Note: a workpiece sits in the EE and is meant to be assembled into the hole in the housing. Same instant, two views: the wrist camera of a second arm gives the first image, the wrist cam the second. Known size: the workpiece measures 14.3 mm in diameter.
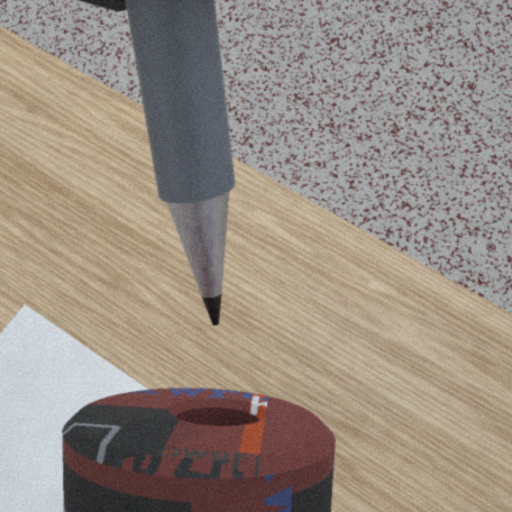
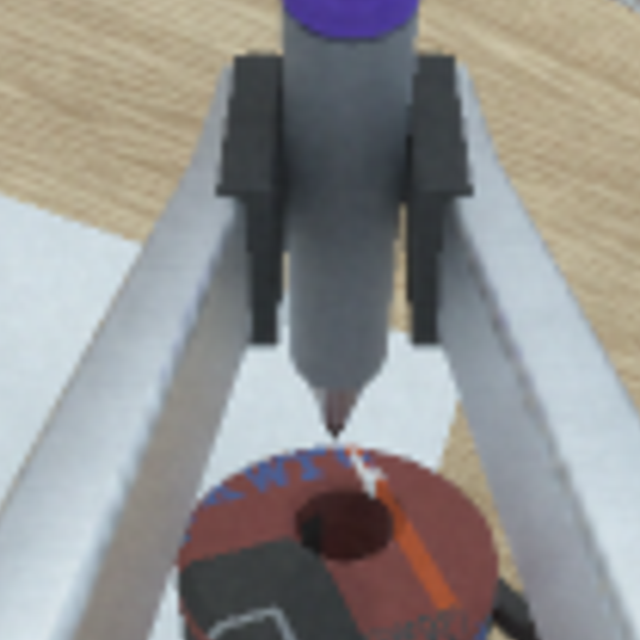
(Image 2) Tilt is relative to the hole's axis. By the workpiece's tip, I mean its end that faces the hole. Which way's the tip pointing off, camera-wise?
Away from the camera.

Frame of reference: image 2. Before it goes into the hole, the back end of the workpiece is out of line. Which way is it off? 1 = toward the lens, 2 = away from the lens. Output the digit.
1

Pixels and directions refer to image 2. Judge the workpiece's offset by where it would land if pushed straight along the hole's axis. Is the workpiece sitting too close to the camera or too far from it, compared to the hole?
Too far

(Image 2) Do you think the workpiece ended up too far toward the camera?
No

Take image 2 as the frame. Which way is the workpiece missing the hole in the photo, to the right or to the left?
It's missing it to the left.

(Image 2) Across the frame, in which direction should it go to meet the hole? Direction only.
right

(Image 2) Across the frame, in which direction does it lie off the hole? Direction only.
left
